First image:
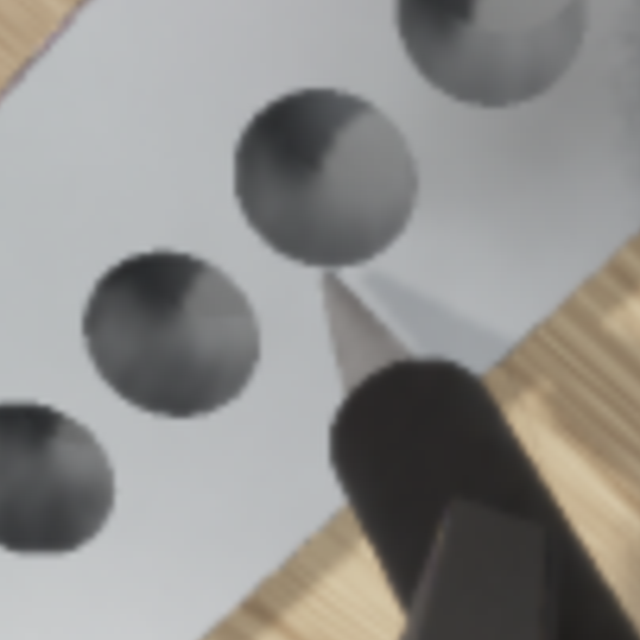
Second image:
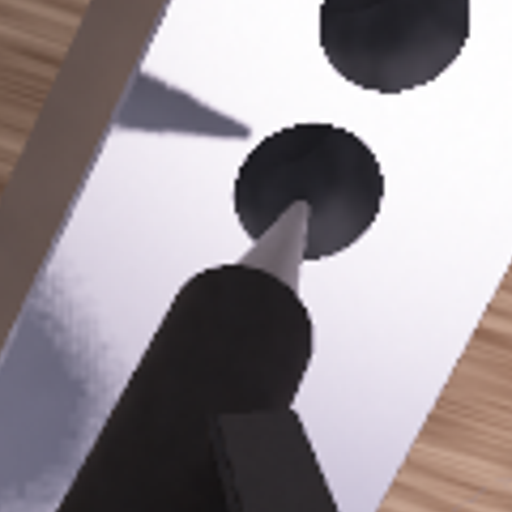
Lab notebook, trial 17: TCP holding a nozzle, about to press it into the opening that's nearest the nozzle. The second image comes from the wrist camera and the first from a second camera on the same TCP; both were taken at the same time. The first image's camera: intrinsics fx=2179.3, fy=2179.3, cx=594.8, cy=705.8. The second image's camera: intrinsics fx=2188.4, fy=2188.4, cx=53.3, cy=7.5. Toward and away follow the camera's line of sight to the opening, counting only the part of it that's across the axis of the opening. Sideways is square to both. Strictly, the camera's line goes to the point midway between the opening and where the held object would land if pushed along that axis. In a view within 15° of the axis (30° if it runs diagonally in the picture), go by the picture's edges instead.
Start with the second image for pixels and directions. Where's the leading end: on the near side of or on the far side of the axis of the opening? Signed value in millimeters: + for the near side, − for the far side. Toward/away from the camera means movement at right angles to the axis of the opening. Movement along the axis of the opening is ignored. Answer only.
4.3

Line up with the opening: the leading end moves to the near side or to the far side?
far side

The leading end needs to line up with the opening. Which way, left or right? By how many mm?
1.3 mm right

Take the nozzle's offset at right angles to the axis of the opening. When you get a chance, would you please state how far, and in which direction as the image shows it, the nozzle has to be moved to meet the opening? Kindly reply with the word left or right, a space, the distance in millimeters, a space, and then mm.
right 1.3 mm
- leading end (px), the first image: (328, 280)
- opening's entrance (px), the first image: (325, 180)
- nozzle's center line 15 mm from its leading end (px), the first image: (380, 375)
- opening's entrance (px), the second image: (308, 192)
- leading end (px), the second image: (300, 208)
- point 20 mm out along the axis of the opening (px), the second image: (348, 287)
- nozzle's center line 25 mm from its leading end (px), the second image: (237, 339)
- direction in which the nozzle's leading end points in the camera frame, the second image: [0.30, -0.34, 0.89]
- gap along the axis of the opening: 10.9 mm
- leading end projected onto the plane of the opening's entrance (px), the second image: (281, 159)
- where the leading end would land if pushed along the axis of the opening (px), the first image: (343, 232)

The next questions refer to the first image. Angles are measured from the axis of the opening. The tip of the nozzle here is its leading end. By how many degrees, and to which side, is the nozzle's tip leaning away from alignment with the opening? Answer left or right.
21 degrees, left

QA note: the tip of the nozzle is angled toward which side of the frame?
Left
